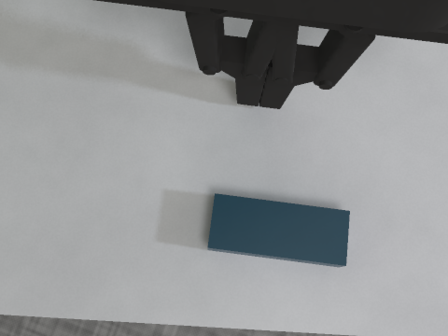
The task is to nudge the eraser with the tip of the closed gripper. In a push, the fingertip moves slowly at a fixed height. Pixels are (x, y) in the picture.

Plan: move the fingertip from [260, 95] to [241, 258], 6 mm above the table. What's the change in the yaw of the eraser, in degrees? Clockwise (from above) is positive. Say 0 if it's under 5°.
-46
